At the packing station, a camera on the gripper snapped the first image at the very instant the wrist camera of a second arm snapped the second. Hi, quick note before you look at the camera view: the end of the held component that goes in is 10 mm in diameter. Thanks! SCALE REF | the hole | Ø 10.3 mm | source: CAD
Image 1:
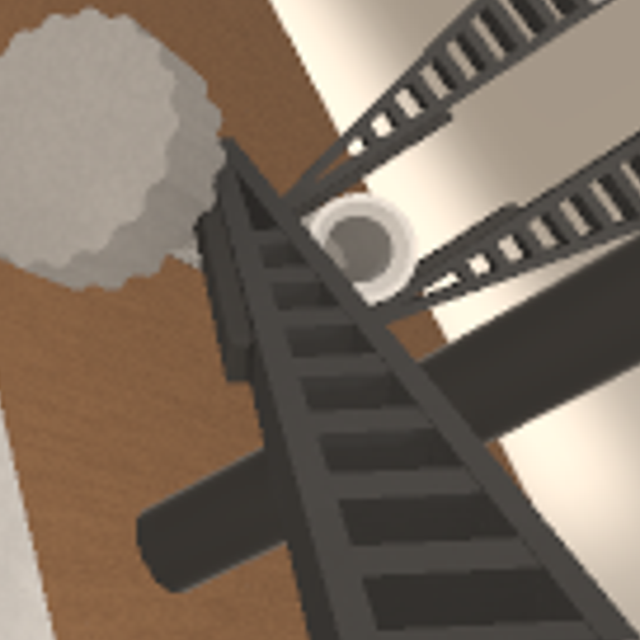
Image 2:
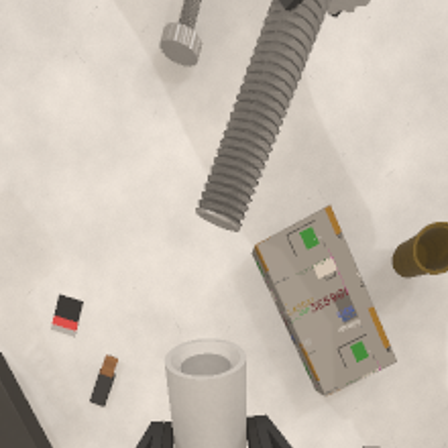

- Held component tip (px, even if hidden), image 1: [289, 272]
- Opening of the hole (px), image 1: [362, 248]
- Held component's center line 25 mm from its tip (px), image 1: [203, 222]
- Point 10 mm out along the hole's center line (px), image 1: [380, 242]
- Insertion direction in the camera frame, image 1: [0.01, 0.13, 0.99]
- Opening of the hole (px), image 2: [205, 357]
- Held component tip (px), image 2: [217, 222]
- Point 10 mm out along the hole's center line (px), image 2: [202, 310]
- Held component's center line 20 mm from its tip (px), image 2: [257, 115]
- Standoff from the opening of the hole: 21.7 mm
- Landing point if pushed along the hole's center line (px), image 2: [220, 323]
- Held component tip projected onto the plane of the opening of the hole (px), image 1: [261, 281]
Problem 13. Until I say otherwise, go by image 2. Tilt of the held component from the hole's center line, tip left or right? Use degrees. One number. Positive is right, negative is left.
-25
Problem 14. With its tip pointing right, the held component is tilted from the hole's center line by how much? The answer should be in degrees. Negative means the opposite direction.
-25
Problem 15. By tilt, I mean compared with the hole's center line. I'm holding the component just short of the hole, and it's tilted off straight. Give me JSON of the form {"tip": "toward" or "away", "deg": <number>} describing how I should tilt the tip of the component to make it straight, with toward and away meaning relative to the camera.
{"tip": "away", "deg": 23}
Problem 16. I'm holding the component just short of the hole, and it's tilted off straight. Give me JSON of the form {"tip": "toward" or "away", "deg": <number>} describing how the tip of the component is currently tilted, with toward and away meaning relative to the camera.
{"tip": "toward", "deg": 23}
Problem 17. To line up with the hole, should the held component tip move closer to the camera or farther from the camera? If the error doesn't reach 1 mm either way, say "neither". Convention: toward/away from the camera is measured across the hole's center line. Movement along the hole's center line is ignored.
Closer
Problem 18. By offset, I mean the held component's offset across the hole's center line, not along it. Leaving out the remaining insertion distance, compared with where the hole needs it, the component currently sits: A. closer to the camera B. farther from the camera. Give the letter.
B
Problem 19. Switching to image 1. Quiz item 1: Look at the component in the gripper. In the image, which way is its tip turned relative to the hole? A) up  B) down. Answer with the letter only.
B
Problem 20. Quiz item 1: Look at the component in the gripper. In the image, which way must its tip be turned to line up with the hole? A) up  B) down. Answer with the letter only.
A
